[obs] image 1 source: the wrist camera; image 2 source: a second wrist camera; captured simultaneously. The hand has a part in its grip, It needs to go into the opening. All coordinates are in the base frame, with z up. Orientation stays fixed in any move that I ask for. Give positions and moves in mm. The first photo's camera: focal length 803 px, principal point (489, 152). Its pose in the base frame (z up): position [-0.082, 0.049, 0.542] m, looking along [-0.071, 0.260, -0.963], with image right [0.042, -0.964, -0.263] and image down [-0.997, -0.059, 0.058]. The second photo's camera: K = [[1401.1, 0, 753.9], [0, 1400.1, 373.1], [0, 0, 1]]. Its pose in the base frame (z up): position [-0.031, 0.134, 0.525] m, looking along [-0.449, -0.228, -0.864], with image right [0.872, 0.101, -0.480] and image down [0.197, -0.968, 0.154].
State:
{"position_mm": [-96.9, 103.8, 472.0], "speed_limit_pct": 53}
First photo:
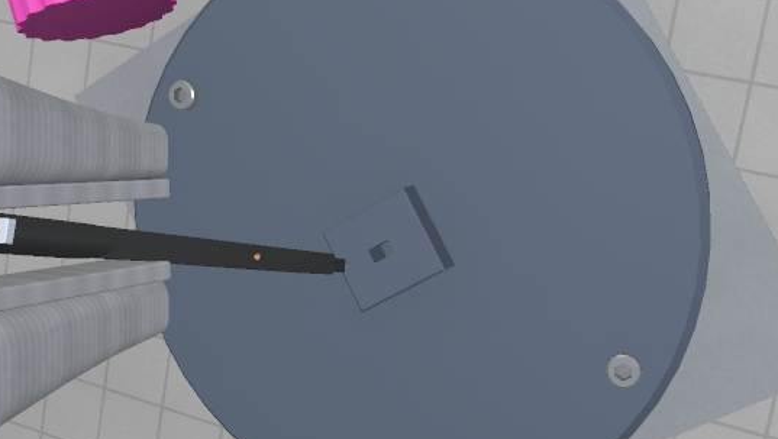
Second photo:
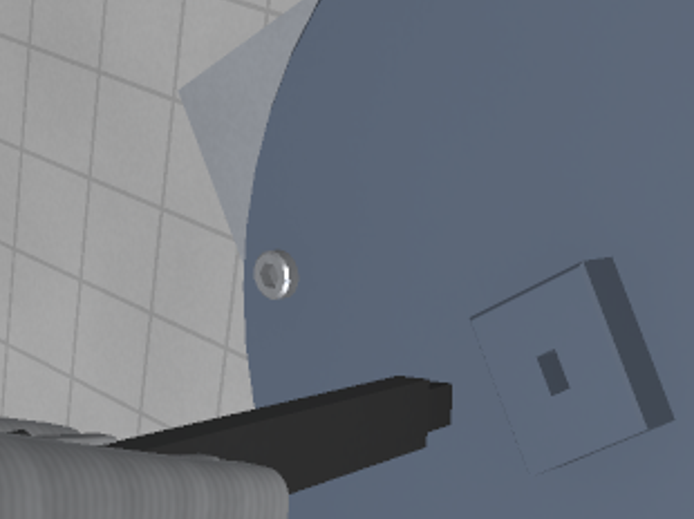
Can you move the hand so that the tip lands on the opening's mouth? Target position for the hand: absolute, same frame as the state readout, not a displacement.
[-97.9, 103.6, 454.8]

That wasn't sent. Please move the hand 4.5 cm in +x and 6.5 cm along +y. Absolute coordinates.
[-51.9, 168.8, 472.0]

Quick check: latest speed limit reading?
53%
